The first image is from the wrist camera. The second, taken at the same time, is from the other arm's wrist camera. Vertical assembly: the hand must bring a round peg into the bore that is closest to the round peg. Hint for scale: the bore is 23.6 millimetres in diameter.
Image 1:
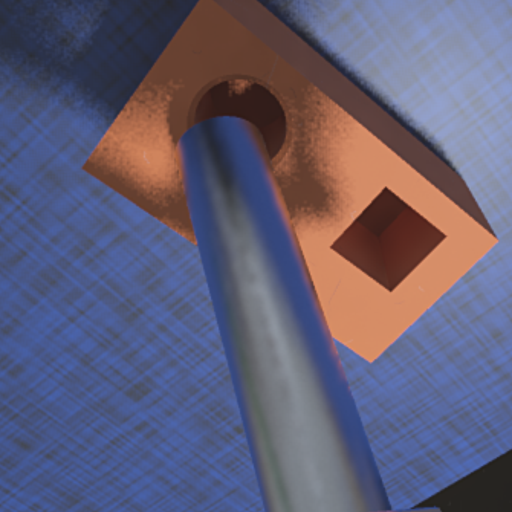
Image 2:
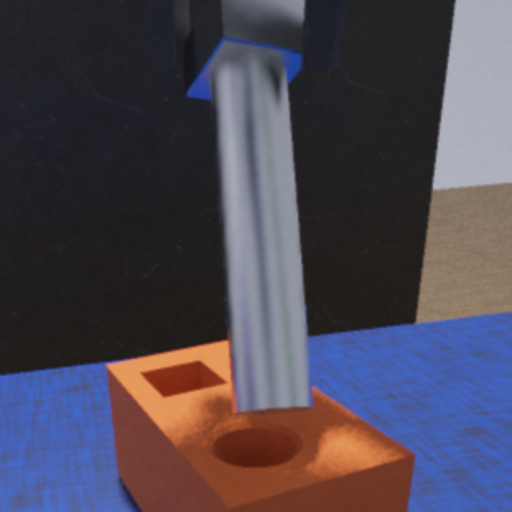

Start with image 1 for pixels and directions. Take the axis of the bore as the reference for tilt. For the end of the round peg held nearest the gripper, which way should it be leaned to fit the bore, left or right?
left
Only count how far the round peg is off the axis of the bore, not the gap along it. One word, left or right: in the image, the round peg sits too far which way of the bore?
left
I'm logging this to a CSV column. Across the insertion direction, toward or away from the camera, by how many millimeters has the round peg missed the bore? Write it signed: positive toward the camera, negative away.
-4
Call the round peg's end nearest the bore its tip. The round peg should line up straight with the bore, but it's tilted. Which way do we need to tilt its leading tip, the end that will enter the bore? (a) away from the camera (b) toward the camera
a
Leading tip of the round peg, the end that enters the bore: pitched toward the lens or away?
Toward the lens
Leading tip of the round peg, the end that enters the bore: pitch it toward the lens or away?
Away
